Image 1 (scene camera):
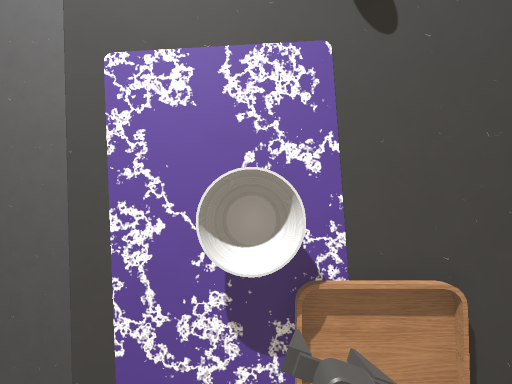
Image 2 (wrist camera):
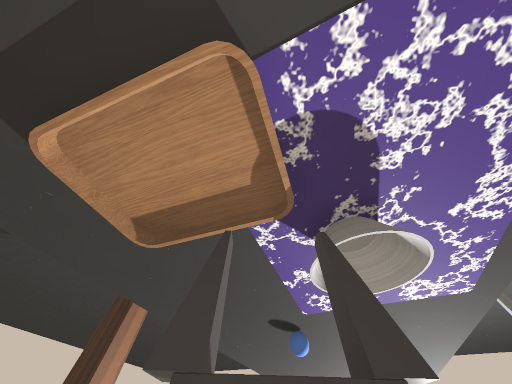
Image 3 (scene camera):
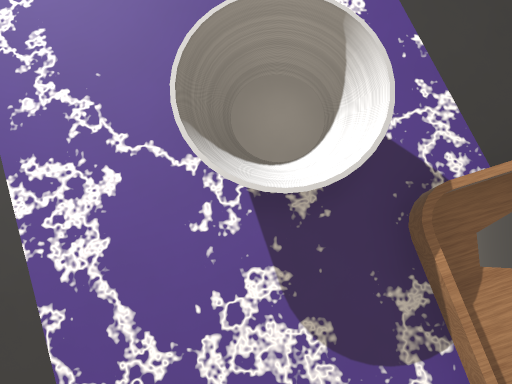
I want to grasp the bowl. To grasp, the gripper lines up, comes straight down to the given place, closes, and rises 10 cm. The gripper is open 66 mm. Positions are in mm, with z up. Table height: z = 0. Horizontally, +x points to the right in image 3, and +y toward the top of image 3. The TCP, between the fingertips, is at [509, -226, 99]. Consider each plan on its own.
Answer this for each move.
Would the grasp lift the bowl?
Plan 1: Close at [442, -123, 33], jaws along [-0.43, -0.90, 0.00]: No.
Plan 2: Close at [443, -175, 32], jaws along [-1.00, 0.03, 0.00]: No.
